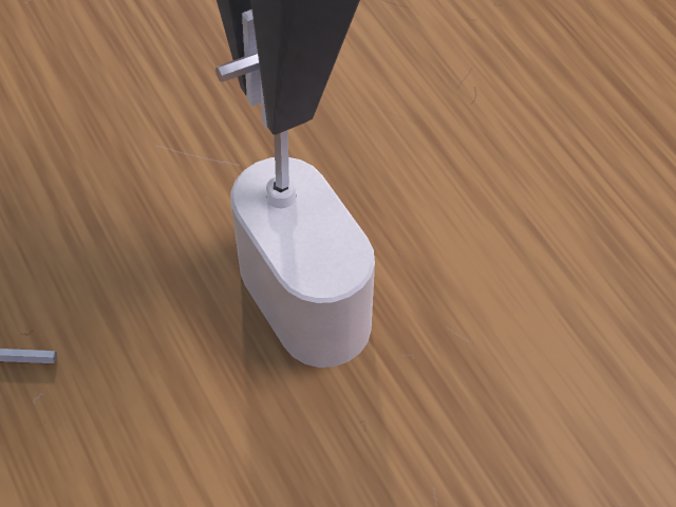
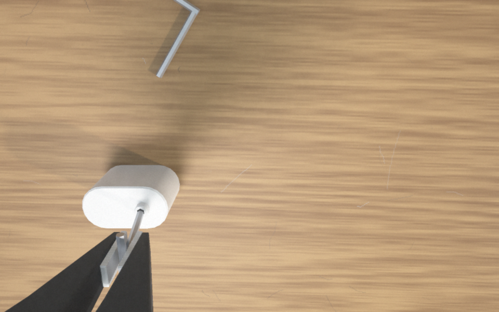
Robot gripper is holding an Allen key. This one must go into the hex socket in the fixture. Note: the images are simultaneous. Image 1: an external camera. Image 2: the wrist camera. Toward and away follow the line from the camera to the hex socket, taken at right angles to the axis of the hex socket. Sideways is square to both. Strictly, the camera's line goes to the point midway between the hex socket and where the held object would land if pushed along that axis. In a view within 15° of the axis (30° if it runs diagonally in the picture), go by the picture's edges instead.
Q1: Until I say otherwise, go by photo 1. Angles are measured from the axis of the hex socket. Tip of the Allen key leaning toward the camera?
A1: Yes
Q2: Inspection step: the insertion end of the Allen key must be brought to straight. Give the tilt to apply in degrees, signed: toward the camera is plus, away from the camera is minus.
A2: -7°
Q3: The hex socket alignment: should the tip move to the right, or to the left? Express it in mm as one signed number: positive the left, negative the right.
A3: 0.4
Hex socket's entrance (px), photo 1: [280, 185]
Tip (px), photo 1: [282, 184]
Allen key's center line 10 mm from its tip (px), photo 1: [281, 150]
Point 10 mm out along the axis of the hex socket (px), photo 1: [278, 156]
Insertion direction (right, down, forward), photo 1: [0.00, 0.54, 0.84]
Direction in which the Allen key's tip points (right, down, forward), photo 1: [-0.02, 0.64, 0.76]
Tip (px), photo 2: [140, 213]
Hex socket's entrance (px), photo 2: [140, 212]
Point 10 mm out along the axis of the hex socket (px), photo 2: [134, 222]
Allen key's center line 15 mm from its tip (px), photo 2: [134, 232]
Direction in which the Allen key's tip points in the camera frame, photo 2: [-0.07, -0.39, 0.92]
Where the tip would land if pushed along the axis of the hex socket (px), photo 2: [140, 213]
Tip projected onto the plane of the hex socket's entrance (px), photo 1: [282, 185]
